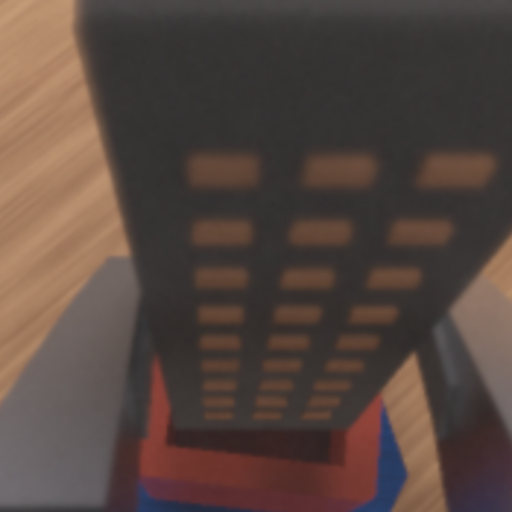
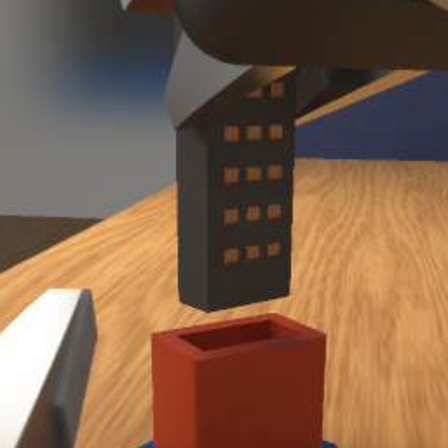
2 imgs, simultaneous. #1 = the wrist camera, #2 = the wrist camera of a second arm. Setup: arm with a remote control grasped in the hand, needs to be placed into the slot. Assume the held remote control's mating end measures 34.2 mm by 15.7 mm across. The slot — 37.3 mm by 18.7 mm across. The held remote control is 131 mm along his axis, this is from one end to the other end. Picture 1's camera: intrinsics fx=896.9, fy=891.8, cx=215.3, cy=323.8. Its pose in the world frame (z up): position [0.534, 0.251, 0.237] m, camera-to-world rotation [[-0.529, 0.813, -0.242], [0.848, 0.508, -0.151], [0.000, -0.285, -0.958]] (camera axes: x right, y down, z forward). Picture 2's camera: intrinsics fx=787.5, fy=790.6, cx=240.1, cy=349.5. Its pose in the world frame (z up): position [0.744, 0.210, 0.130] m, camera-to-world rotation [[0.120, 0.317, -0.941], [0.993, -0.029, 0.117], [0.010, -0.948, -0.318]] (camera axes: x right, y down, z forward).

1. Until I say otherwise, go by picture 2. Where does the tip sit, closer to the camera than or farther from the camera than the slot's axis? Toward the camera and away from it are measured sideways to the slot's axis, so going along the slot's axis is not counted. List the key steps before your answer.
Tip at [235, 300], slot at [239, 334]
Gap along the axis ≈ 11.1 mm
Pushed straight in, it lands at [235, 332]
Its miss has a component of 1.6 px farther from the camera
Scale that way ≈ 0.91 px/mm
Offset = 1.6 / 0.91 = 1.8 mm
Answer: farther
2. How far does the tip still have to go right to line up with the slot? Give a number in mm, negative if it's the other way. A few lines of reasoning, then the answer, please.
Tip at [235, 300], slot at [239, 334]
Gap along the axis ≈ 11.1 mm
Pushed straight in, it lands at [235, 332]
Its miss has a component of 4.1 px left
Scale that way ≈ 3.03 px/mm
Offset = 4.1 / 3.03 = 1.4 mm
Answer: +1.4
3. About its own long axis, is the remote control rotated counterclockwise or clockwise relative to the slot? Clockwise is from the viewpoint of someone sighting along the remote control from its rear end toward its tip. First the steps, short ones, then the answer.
Across its tip, its midline runs from [194, 308] to [273, 292]
Matched to the slot, that would run from [191, 306] to [276, 293]
So it's rolled about 7° counterclockwise
Answer: counterclockwise
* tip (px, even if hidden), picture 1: [261, 389]
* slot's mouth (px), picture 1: [259, 411]
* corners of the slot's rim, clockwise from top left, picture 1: [176, 358], [351, 378], [344, 466], [164, 445]
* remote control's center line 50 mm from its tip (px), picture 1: [279, 315]
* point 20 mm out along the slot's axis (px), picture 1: [264, 391]
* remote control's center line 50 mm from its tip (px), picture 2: [236, 141]
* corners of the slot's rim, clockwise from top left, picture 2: [175, 335], [269, 319], [301, 333], [203, 351]
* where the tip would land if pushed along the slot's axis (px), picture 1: [259, 401]
